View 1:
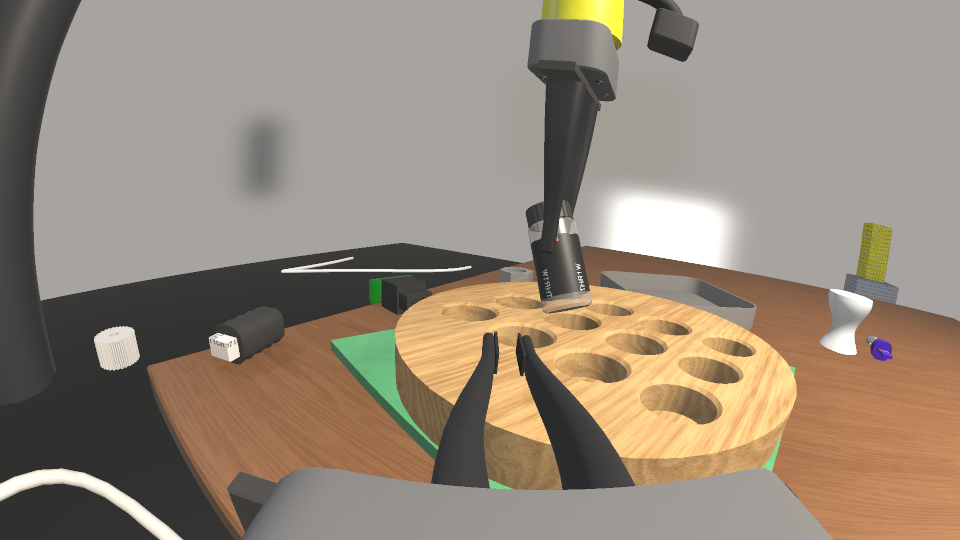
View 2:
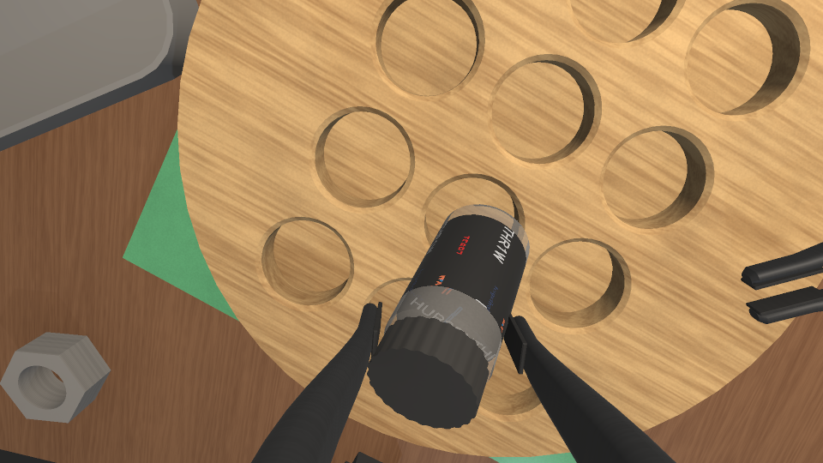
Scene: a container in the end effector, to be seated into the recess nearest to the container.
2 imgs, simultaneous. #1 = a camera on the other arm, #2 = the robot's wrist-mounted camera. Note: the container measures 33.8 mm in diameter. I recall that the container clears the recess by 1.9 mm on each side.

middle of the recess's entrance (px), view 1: (571, 319)
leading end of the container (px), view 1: (567, 309)
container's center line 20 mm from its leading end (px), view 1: (562, 280)
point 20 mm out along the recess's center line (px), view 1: (575, 290)
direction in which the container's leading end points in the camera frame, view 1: [0.15, 0.97, -0.19]
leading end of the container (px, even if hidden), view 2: (485, 239)
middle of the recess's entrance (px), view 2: (471, 225)
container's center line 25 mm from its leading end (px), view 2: (467, 281)
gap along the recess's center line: 7.9 mm
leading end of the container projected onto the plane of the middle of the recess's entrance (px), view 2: (483, 233)
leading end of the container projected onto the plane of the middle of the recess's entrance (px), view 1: (566, 320)
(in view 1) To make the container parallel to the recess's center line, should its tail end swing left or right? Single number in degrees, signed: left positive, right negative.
-18
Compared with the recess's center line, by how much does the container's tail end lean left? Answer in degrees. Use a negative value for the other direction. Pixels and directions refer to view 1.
18
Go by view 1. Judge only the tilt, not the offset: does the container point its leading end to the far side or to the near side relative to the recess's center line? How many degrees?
near side, 20 degrees
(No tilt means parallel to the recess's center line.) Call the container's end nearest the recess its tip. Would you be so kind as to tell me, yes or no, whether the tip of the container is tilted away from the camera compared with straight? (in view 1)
No
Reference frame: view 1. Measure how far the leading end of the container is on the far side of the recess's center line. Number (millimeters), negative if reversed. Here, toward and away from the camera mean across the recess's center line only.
-4.7
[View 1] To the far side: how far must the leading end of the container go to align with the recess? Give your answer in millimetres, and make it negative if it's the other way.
4.7
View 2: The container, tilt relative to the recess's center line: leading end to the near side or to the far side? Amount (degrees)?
near side, 16 degrees
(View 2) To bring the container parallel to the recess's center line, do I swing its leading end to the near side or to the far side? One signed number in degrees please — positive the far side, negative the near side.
16
